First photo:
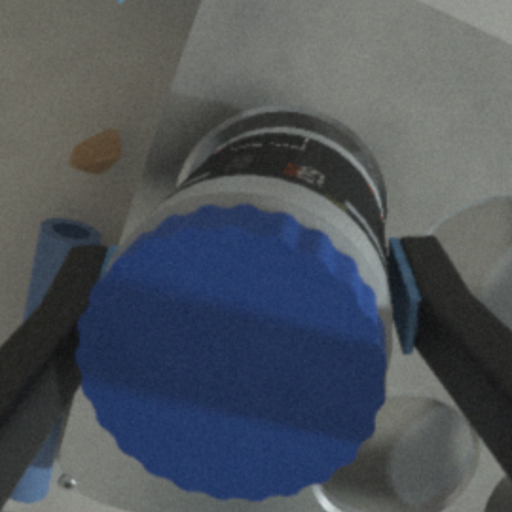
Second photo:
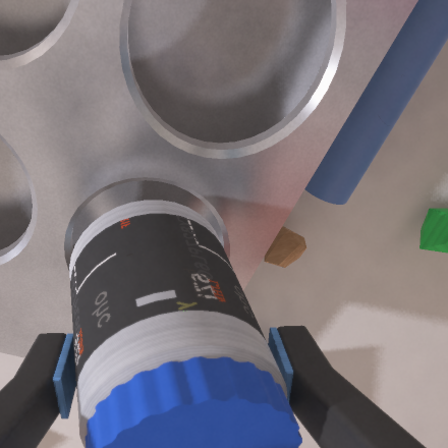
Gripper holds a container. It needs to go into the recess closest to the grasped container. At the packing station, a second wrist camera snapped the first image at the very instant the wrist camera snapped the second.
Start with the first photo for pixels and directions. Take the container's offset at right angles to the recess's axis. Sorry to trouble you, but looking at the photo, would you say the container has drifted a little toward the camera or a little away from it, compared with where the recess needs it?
away
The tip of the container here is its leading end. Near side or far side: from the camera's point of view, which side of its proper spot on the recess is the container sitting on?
Far side
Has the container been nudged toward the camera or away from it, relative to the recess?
Away from it
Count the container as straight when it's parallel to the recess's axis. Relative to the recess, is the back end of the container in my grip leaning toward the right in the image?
No
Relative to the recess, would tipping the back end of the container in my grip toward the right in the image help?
Yes
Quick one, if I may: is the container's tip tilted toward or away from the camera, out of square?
Away
